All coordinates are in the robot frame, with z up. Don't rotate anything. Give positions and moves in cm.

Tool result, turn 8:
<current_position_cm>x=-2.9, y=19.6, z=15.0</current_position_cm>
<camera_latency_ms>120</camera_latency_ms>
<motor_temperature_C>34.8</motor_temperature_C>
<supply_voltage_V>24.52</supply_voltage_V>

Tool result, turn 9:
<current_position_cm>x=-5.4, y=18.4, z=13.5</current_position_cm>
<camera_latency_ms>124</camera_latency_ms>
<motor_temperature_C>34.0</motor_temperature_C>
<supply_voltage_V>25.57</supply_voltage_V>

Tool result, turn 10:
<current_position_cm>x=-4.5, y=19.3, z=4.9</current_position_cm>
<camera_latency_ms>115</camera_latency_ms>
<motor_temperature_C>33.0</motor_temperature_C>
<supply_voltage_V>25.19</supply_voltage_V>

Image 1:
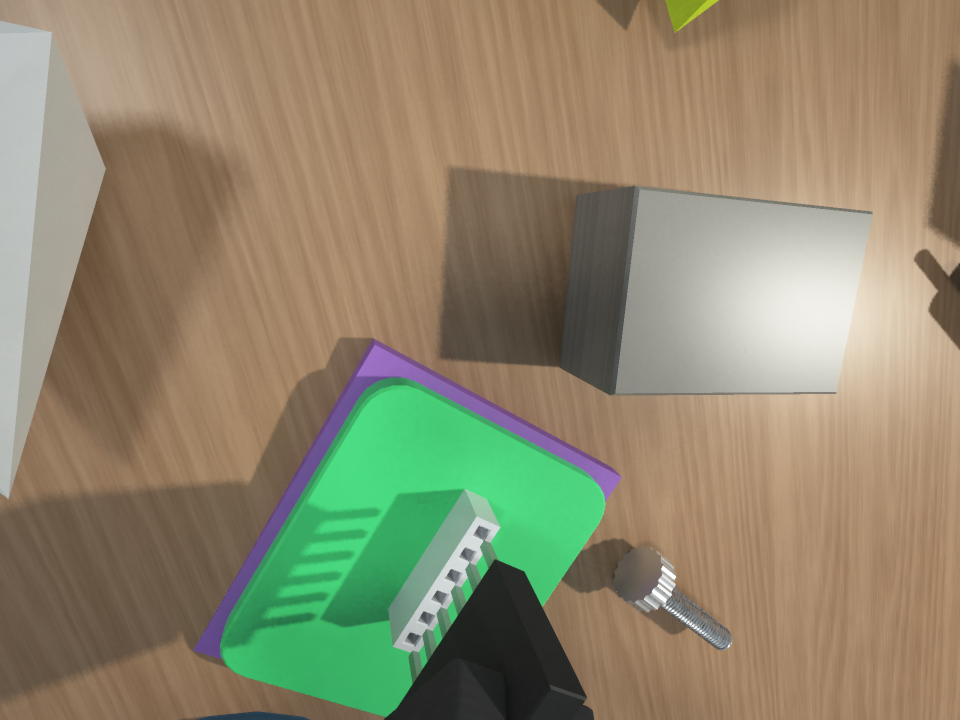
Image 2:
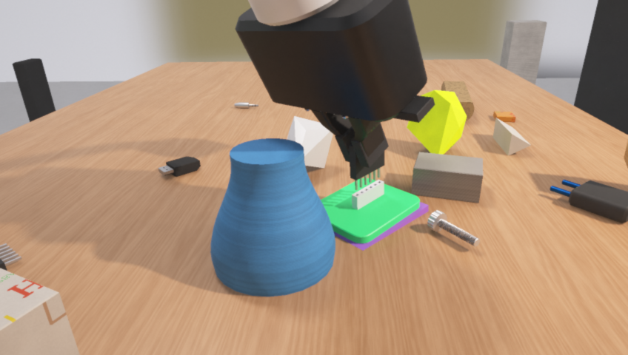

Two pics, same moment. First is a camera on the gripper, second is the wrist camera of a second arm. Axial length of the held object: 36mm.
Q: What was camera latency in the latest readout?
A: 115 ms
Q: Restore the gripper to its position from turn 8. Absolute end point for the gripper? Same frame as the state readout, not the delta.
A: x=-2.9, y=19.6, z=15.0
